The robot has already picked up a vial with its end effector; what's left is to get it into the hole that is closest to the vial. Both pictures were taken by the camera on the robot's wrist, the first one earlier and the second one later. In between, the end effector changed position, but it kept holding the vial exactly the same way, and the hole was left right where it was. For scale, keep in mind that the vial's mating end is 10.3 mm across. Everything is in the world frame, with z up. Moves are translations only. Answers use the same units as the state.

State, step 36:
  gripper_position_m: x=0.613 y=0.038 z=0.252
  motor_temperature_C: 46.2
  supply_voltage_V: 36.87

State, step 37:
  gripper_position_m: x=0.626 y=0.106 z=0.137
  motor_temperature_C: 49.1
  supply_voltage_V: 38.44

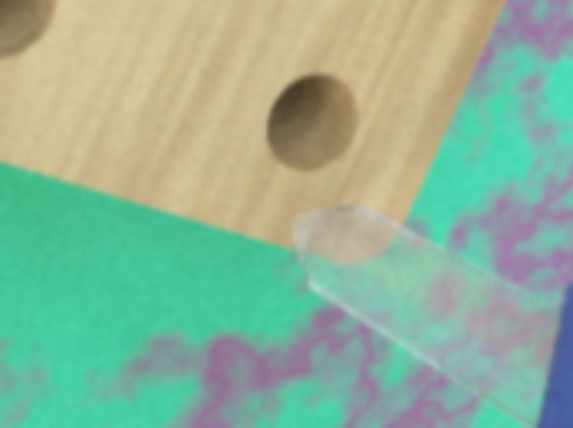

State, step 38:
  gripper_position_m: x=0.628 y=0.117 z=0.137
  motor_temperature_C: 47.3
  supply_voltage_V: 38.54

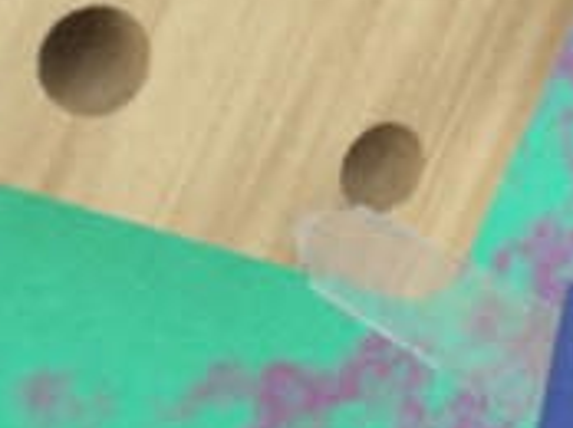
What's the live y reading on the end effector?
0.117 m
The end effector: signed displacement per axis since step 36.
x=0.015 y=0.079 z=-0.115
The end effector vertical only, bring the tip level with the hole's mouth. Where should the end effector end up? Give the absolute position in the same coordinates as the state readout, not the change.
x=0.628 y=0.117 z=0.136
